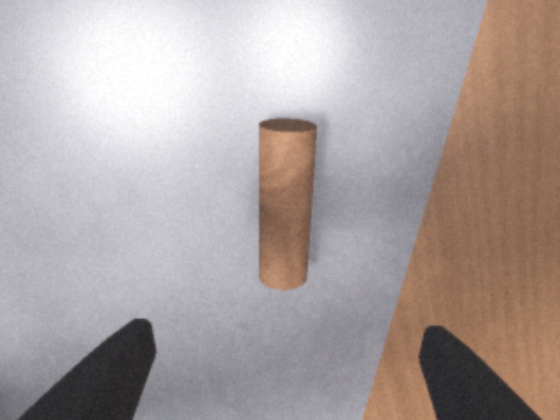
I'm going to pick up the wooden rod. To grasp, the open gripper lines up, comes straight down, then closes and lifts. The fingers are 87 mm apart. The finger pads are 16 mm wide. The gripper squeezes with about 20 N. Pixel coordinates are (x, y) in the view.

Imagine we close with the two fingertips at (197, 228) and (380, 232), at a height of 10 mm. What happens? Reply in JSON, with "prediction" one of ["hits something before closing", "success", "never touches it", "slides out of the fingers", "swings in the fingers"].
{"prediction": "success"}
